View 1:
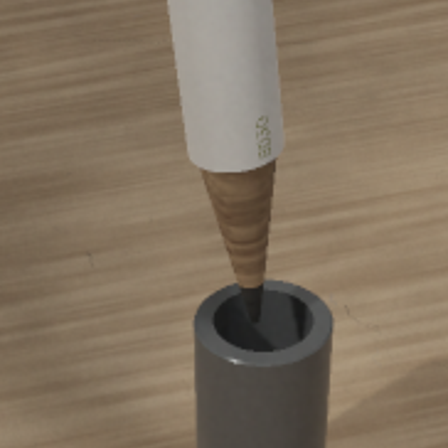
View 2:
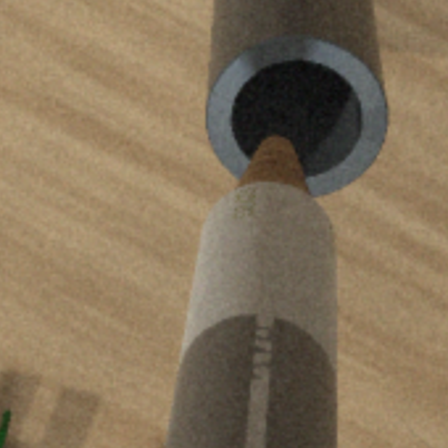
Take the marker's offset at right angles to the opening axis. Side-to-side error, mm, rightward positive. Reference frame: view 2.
-3 mm
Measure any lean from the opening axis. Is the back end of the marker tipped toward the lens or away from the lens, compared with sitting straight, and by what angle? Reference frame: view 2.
Toward the lens, 6°
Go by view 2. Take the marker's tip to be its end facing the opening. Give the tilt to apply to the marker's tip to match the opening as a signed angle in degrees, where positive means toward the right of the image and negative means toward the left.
-2°
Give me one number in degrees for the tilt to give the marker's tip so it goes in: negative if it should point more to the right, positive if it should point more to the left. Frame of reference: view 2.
+2°
